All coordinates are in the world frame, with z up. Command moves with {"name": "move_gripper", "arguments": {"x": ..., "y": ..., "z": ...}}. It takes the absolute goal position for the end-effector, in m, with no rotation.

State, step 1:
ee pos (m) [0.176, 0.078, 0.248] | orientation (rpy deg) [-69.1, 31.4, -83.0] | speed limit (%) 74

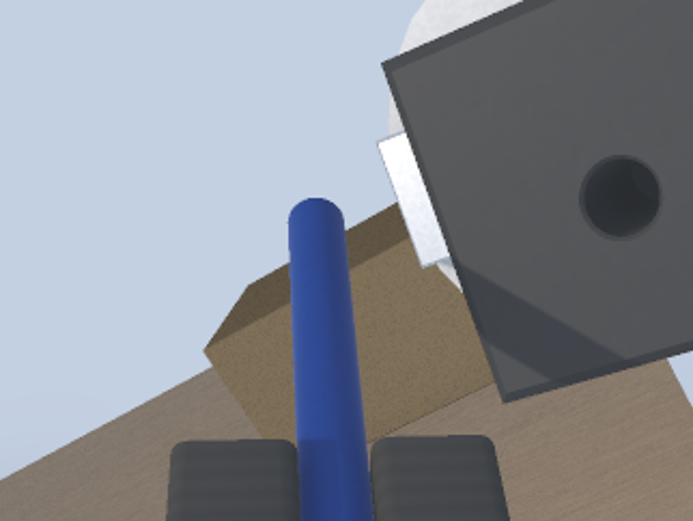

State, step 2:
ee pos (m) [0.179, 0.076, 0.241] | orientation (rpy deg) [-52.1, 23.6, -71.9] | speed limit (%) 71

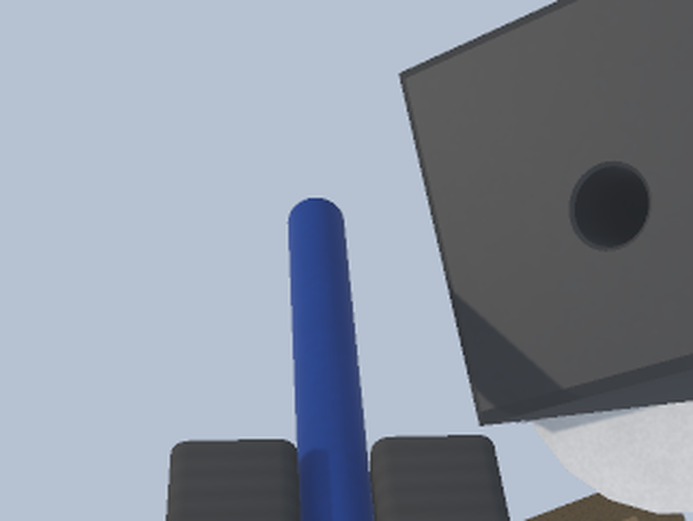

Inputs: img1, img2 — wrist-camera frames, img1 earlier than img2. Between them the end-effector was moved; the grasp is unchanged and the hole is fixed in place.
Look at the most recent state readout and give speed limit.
71%
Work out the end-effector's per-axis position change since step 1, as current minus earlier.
[0.003, -0.002, -0.007]
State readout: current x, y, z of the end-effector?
[0.179, 0.076, 0.241]
